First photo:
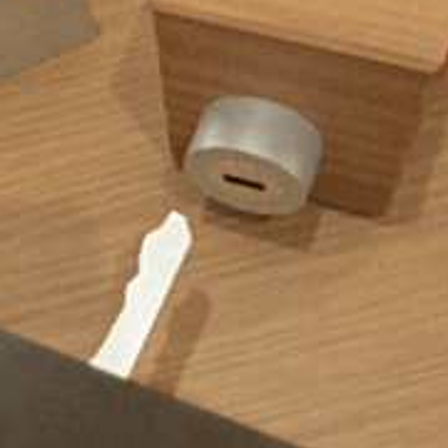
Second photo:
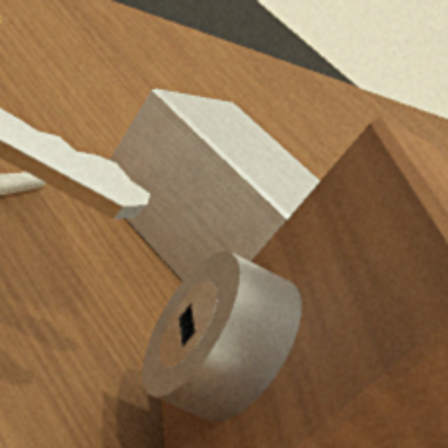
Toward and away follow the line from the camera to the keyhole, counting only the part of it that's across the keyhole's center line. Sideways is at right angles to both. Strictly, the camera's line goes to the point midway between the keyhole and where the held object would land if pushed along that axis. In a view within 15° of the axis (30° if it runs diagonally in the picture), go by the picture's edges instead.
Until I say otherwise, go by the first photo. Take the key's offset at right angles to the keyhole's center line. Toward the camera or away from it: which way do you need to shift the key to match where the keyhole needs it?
Away
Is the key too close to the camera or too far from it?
Too close
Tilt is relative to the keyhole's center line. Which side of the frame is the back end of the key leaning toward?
Left
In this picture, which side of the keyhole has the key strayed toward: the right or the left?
It has strayed toward the left.
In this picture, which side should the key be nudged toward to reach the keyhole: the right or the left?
It should be nudged toward the right.
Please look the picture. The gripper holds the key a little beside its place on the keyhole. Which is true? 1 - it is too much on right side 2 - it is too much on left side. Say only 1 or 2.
2
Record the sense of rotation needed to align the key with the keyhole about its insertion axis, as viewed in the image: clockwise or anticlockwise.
anticlockwise
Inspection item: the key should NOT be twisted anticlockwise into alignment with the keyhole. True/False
False
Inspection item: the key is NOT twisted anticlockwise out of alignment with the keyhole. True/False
True
